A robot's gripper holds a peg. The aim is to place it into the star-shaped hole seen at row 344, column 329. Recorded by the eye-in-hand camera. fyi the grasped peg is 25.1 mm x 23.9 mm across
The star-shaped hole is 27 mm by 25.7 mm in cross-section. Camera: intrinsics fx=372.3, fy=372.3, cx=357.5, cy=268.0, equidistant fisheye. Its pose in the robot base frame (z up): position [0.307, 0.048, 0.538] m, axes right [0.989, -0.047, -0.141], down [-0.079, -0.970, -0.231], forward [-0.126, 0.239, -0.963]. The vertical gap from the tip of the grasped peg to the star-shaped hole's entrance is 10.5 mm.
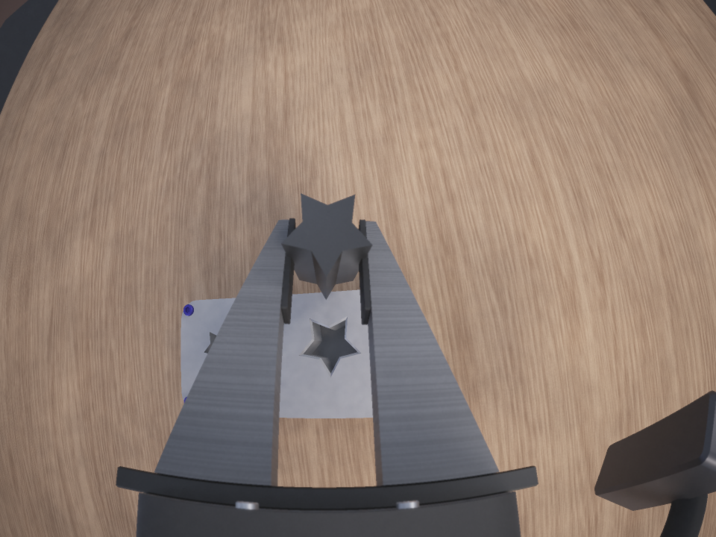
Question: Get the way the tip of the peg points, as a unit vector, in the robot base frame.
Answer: [-0.22, 0.08, -0.97]
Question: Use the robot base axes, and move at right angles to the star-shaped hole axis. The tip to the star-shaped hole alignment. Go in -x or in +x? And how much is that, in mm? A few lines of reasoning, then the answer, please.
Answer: Move right ≈ -0.6 mm, along [1.00, -0.05, 0.00]
Move down in the image ≈ 33.2 mm, along [-0.05, -1.00, 0.00]
x: -0.6 × 1.0 + 33.2 × -0.05 = -2.3 mm
=> -x, 2.3 mm
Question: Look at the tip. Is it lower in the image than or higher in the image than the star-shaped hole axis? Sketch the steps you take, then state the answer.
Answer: Tip at (326, 271), star-shaped hole at (329, 344)
Gap along the axis ≈ 10.5 mm
Pushed straight in, it lands at (331, 276)
Its miss has a component of 67.9 px up in the image
Scale that way ≈ 2.04 px/mm
Offset = 67.9 / 2.04 = 33.3 mm
=> higher
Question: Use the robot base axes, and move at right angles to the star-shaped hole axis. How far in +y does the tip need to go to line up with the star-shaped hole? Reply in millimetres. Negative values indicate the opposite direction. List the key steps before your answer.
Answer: Move right ≈ -0.6 mm, along [1.00, -0.05, 0.00]
Move down in the image ≈ 33.2 mm, along [-0.05, -1.00, 0.00]
y: -0.6 × -0.05 + 33.2 × -1.0 = -33.2 mm
=> -33.2
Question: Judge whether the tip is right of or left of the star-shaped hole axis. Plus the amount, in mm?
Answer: right, 0.6 mm
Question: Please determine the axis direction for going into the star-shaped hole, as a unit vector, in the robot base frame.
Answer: [0.00, 0.00, -1.00]
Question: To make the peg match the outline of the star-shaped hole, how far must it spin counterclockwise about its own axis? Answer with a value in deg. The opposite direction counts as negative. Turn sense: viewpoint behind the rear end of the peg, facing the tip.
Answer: 3
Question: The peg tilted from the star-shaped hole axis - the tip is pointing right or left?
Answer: left
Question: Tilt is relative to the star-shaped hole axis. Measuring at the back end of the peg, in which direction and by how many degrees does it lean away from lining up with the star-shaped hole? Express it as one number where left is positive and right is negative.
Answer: -13°
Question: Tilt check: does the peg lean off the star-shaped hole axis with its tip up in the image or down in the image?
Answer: up
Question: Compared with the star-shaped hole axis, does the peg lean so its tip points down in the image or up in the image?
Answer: up
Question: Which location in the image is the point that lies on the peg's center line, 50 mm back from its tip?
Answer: (326, 248)
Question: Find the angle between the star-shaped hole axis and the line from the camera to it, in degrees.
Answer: 13°
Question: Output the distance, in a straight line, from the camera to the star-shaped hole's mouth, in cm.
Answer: 18.0 cm
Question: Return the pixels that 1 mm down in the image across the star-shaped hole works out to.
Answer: 2.1
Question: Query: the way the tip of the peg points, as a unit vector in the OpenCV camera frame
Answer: [-0.09, 0.17, 0.98]
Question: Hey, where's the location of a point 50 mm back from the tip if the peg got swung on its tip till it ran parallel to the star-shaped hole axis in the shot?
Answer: (294, 239)
